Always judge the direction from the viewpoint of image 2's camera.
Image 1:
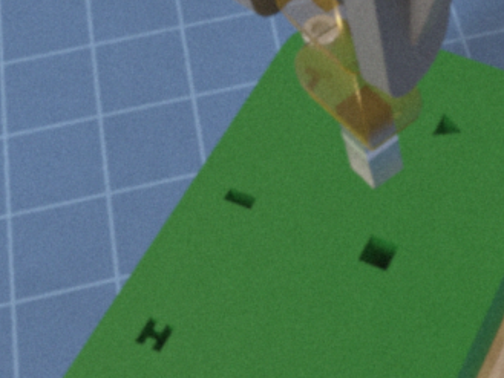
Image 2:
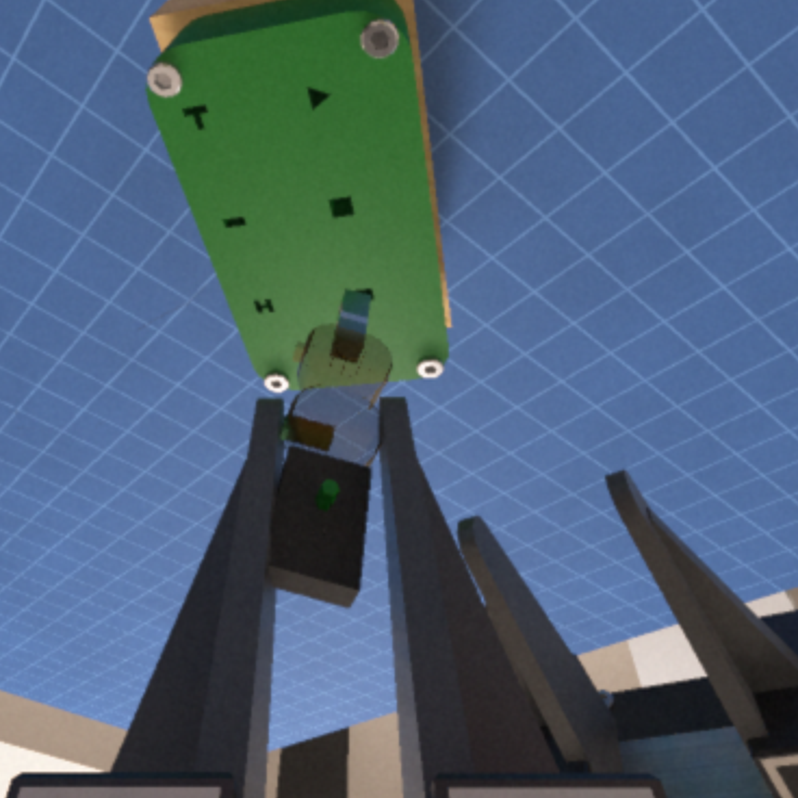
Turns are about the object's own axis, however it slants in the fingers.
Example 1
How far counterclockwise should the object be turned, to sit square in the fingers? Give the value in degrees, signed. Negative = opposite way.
14
